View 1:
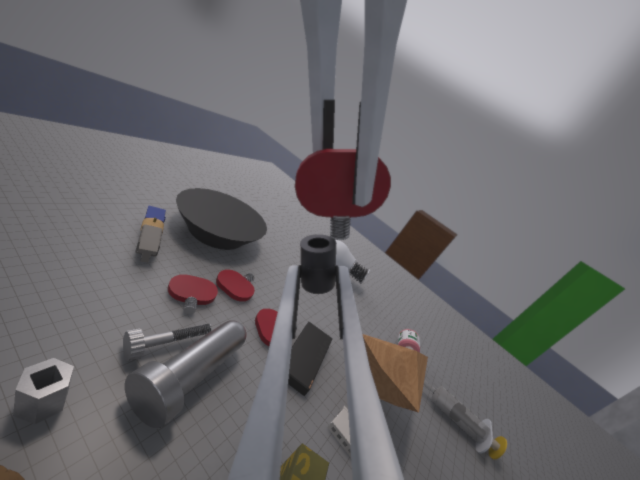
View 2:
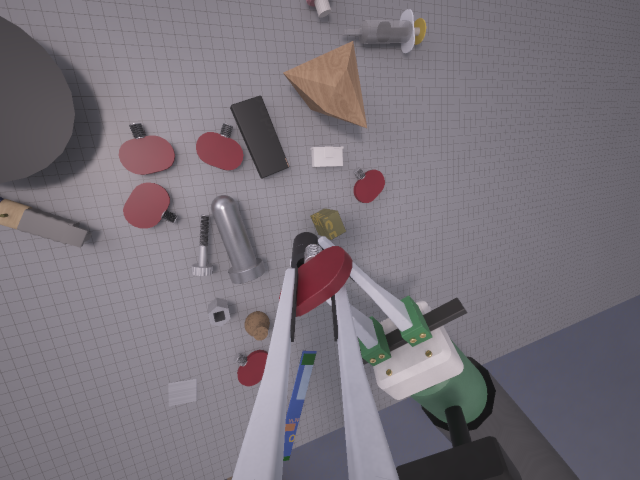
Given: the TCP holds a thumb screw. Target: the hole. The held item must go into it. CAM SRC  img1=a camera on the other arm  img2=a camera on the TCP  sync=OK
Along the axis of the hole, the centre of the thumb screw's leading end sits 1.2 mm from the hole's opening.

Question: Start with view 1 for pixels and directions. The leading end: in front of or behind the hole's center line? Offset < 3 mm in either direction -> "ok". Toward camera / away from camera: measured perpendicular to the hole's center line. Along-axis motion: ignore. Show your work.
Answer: View 1: leading end at (339, 235), hole at (318, 242)
View 2: leading end at (313, 251), hole at (305, 265)
Let g be the gap along the axis, d the offset away from view 1's camera, and s the offset to the right in view 1
s ≈ 10.0 mm
In view 1 it looks 3.6 mm out along the axis: 0.87 g + 0.49 d - 0.02 s = 3.6
In view 2 it looks -7.9 mm out along the axis: 0.59 g - 0.62 d - 0.52 s = -7.9
Solving: g = 1.2 mm, d = 5.5 mm
Answer: behind
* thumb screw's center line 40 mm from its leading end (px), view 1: (343, 150)
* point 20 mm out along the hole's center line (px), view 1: (318, 203)
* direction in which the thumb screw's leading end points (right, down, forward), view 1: [-0.01, 0.87, 0.49]
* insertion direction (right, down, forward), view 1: [-0.01, 0.87, 0.49]
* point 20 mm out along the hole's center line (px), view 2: (305, 287)
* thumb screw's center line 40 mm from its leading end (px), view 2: (314, 301)
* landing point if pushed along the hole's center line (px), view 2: (313, 249)
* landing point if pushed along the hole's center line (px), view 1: (339, 237)
